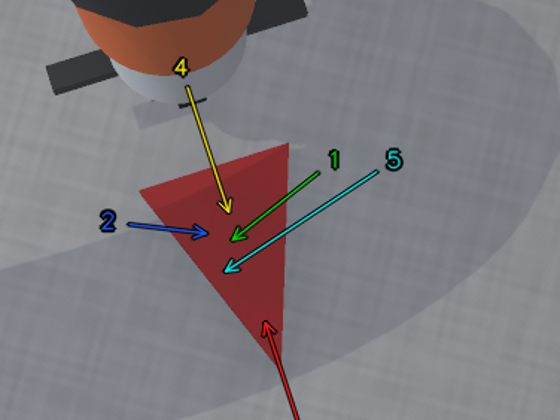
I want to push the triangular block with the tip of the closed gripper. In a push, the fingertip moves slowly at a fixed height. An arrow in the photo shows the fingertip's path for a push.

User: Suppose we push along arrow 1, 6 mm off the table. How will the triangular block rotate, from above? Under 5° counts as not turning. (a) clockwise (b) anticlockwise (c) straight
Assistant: b
